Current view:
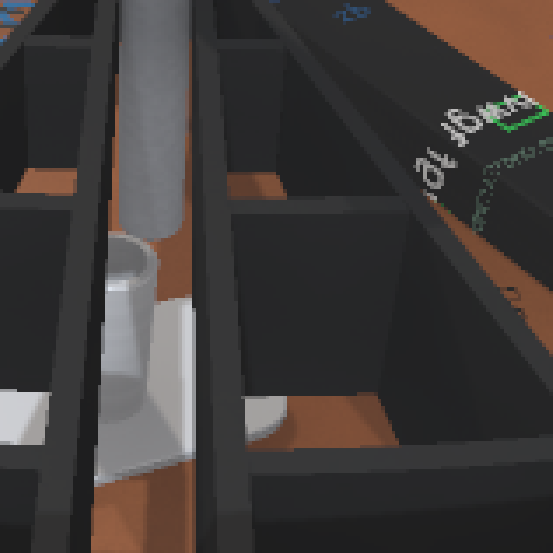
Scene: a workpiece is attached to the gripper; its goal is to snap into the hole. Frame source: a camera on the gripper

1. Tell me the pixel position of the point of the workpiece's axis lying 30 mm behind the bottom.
[155, 26]
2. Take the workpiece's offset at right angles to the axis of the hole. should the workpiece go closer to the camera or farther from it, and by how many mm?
closer to the camera, 3.6 mm
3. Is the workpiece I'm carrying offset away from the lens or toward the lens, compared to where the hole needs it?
It's offset away from the lens.
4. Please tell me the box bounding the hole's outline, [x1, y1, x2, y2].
[79, 236, 147, 281]
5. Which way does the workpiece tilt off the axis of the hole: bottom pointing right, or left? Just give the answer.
right
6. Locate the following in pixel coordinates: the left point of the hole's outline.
[79, 255]
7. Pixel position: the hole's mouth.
[113, 258]
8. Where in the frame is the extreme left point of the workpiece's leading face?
[127, 225]
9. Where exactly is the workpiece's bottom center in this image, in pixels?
[150, 226]
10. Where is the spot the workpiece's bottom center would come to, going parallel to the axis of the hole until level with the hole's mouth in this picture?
[149, 243]
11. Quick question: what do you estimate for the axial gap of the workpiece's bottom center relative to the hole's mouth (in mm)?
2.9 mm
